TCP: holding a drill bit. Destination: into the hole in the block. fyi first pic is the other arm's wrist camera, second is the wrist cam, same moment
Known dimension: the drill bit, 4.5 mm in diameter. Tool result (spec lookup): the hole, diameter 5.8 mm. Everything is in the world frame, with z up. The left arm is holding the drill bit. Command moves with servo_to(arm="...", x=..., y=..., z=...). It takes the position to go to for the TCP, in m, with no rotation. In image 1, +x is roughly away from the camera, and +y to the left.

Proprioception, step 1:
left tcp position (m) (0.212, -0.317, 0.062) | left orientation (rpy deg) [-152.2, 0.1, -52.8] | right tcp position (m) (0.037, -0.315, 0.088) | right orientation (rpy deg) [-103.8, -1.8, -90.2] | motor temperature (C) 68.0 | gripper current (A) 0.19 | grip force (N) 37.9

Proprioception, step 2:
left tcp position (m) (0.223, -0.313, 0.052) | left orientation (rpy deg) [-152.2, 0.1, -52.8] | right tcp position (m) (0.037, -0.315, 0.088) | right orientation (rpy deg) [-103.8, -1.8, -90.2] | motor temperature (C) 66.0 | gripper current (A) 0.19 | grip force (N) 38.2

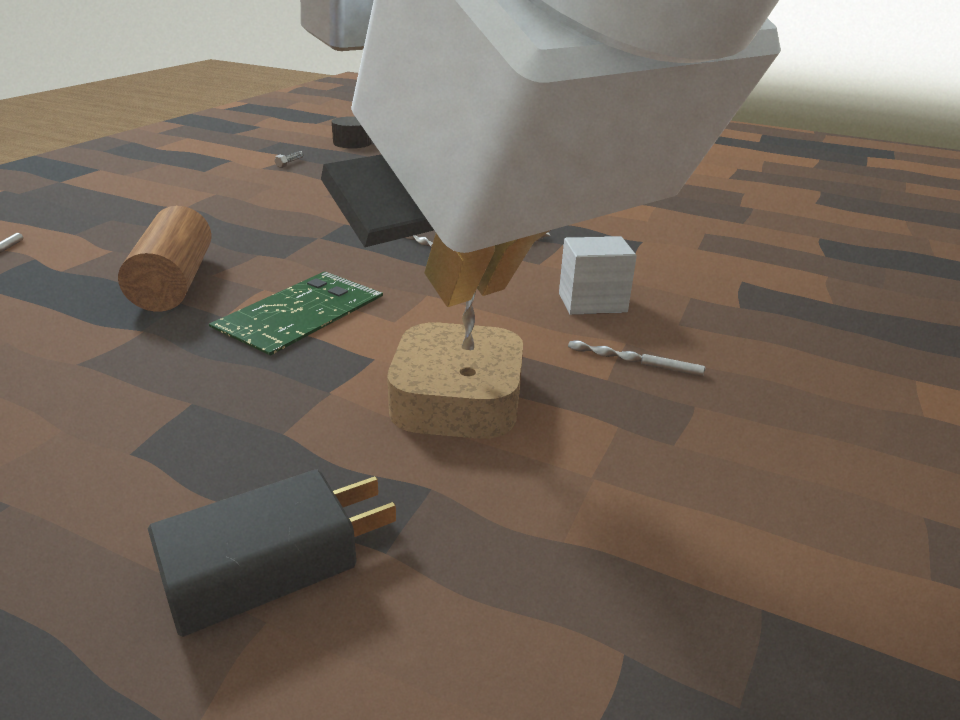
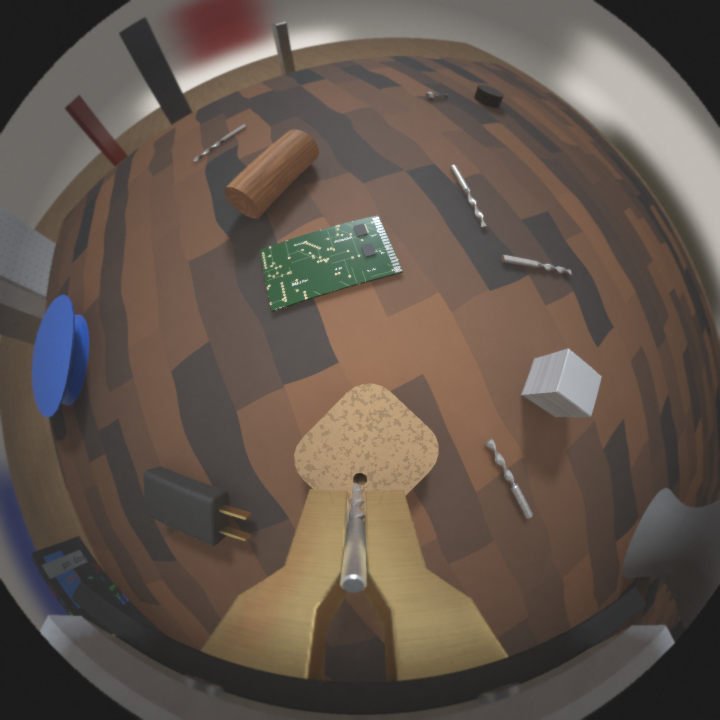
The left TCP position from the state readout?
(0.223, -0.313, 0.052)
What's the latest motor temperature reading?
66.0 C
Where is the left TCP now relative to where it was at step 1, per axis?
(0.011, 0.004, -0.010)
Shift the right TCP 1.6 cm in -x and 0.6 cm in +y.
servo_to(arm="right", x=0.021, y=-0.309, z=0.088)
